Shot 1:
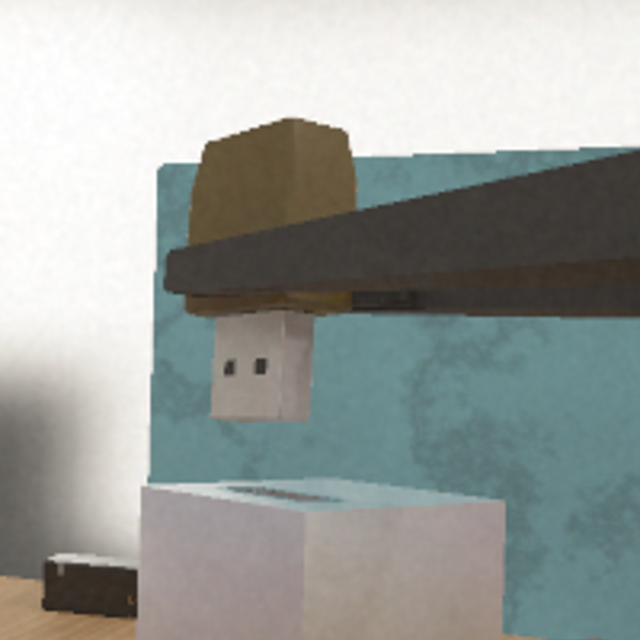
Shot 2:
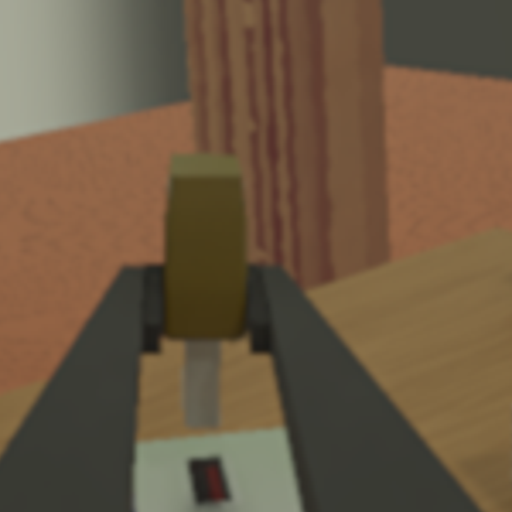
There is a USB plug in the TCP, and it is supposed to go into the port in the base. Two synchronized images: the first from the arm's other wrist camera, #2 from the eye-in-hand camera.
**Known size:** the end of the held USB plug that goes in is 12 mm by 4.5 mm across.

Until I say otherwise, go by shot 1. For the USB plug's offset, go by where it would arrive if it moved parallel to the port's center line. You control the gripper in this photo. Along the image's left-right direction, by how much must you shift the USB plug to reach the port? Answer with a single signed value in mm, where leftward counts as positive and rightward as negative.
-3 mm
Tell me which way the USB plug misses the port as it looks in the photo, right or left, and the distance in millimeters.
Left, 3 millimeters
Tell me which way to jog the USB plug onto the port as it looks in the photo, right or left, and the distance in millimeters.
Right, 3 millimeters
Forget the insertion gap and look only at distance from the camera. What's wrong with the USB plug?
Too far from the camera.
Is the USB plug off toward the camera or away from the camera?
away from the camera
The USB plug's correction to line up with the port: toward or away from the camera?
Toward
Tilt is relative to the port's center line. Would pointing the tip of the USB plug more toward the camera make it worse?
Yes
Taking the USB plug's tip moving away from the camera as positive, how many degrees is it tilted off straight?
-6°
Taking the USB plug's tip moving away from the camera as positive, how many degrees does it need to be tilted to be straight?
6°
